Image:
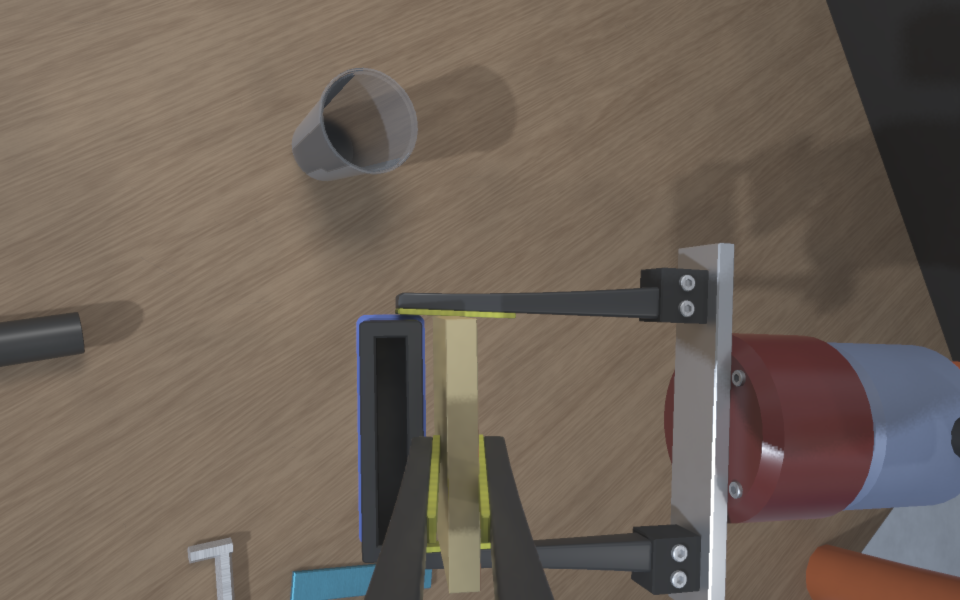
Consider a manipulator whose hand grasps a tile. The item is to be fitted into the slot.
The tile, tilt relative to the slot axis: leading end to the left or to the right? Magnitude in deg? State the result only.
0 degrees
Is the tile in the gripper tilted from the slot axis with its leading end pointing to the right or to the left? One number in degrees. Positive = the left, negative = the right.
0
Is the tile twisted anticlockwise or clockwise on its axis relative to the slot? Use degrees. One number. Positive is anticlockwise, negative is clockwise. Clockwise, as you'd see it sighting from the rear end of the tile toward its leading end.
0
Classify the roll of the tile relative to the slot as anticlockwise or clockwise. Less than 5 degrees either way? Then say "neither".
neither
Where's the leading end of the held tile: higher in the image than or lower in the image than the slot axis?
higher
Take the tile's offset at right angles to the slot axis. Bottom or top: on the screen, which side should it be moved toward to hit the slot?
bottom
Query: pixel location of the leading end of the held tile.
x=446, y=420
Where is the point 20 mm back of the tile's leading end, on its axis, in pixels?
x=453, y=434
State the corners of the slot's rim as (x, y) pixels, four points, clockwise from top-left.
x=375, y=338, x=405, y=337, x=408, y=544, x=378, y=546
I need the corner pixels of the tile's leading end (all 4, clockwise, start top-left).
x=432, y=316, x=457, y=315, x=460, y=524, x=435, y=526
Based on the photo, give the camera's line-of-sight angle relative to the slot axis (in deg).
10 degrees
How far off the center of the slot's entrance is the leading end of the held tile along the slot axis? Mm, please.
Hard to tell from nearly end-on: probably 0 to 19 mm. A side view would help.
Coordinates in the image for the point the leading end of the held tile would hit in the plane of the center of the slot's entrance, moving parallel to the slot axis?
x=443, y=415
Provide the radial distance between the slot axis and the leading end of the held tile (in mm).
15.0 mm
